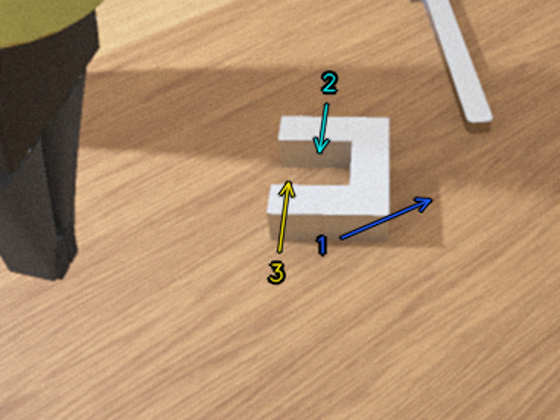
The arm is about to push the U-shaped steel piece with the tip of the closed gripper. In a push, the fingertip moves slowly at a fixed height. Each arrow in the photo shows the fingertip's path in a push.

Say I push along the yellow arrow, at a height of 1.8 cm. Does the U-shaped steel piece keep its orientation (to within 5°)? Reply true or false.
false
